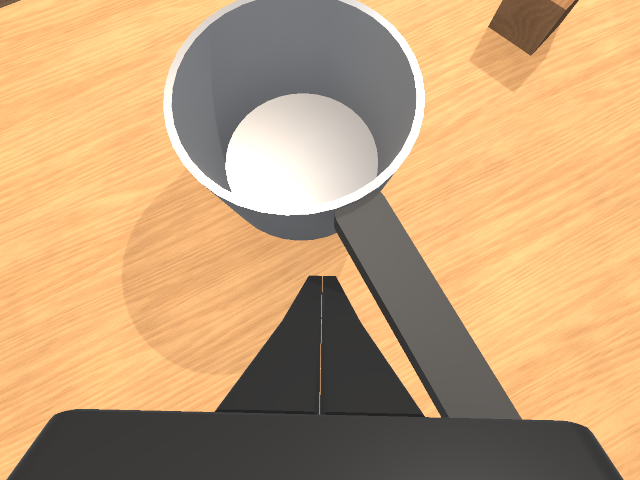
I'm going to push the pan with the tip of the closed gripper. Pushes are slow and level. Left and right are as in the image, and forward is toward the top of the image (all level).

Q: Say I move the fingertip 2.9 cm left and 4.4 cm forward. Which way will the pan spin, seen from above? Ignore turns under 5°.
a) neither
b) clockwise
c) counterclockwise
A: b

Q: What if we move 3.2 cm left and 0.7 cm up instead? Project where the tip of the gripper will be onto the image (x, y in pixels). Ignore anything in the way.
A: (250, 278)

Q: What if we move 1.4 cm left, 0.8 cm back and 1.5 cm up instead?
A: (288, 295)

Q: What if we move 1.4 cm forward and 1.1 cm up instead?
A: (323, 246)

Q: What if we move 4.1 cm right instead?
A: (409, 280)

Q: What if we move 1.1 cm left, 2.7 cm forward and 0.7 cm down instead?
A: (299, 229)

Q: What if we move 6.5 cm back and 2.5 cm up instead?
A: (322, 454)
